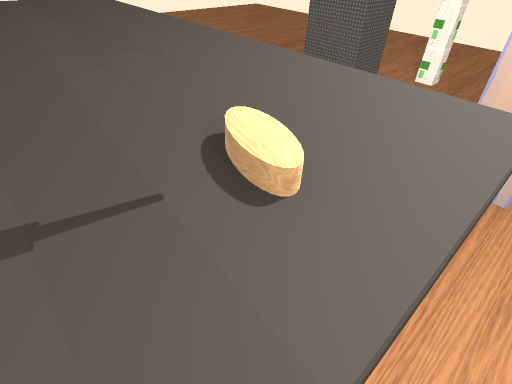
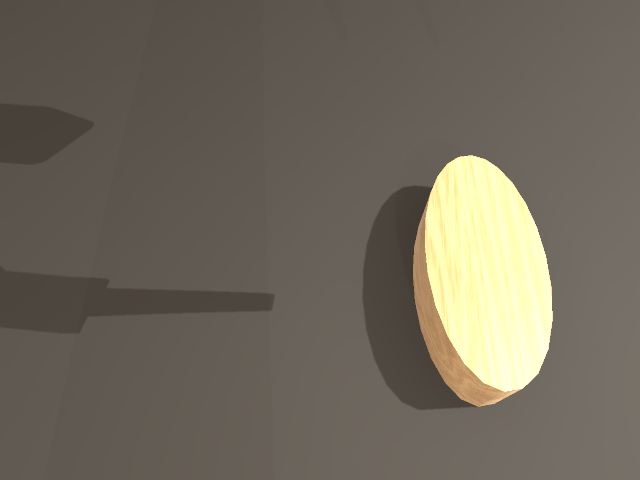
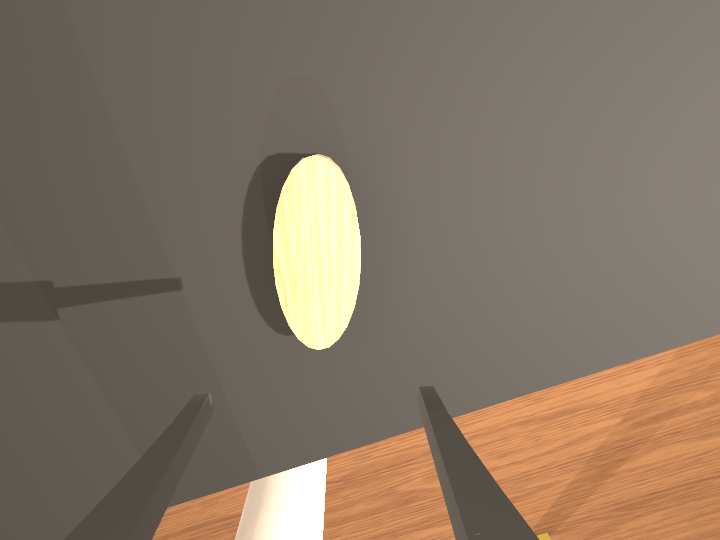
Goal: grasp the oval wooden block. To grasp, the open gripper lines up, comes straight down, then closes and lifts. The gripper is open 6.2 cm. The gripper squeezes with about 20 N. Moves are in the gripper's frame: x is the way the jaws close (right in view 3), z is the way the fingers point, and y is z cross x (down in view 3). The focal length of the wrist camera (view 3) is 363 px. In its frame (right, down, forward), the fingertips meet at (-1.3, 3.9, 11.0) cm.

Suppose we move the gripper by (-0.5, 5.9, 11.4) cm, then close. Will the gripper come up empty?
Yes.

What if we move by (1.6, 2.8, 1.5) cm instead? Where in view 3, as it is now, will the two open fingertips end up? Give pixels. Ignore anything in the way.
(282, 435) and (451, 429)

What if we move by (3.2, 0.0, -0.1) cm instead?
(320, 398) and (523, 391)

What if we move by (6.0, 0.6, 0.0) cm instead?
(411, 408) and (606, 401)

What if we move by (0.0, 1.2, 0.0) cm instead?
(217, 432) and (416, 424)
